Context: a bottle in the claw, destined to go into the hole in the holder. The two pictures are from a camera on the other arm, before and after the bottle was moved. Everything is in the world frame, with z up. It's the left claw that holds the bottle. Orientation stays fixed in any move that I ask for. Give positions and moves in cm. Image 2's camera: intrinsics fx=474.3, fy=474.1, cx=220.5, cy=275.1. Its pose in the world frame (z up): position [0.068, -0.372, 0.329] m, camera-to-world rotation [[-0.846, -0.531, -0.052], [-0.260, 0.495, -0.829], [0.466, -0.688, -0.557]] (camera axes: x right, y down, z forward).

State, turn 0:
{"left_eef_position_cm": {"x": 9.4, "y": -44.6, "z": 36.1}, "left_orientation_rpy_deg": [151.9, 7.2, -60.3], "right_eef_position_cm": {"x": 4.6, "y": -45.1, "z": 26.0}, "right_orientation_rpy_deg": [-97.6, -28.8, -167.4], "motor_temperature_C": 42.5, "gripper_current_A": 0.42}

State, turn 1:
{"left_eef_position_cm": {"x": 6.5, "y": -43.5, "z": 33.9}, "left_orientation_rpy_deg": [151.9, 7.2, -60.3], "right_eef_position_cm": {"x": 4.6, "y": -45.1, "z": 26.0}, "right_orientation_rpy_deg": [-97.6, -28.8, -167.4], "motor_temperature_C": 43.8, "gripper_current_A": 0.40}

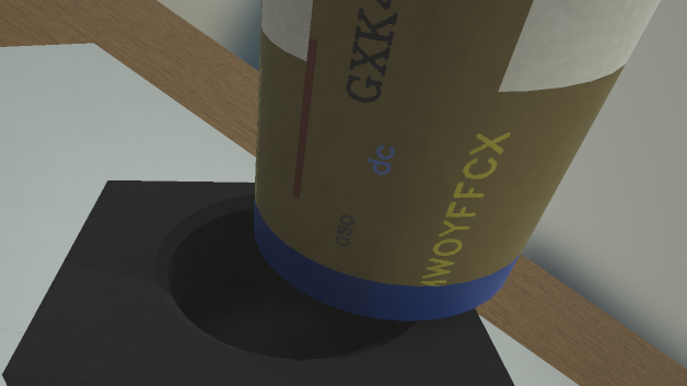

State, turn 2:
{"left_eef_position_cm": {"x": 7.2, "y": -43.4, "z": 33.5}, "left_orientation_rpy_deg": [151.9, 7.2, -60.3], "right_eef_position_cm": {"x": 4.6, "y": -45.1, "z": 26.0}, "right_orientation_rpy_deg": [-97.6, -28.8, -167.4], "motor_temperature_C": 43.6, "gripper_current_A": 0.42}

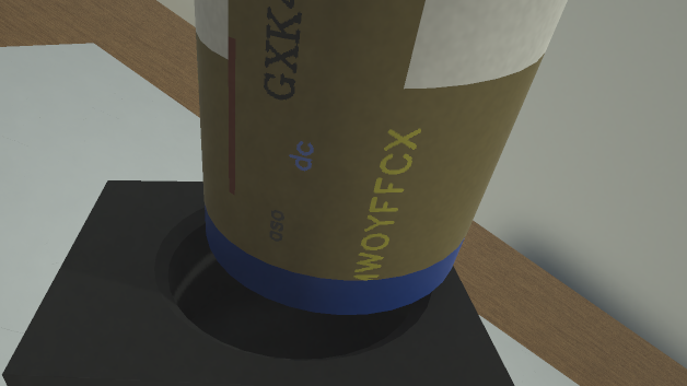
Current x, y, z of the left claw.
{"x": 7.2, "y": -43.4, "z": 33.5}
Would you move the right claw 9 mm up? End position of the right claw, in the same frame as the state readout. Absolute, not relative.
{"x": 4.6, "y": -45.1, "z": 26.9}
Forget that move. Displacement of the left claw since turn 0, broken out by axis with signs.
{"x": -2.2, "y": 1.2, "z": -2.6}
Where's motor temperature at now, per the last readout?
43.6 C
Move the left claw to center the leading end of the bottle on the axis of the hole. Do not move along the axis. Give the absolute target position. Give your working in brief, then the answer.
Now at {"x": 7.2, "y": -43.4, "z": 33.5}
Move by {"x": 0.4, "y": 0.4, "z": -0.3}
x: 7.2 + 0.4 = 7.6
y: -43.4 + 0.4 = -43.0
z: 33.5 - 0.3 = 33.2
Answer: {"x": 7.6, "y": -43.0, "z": 33.2}
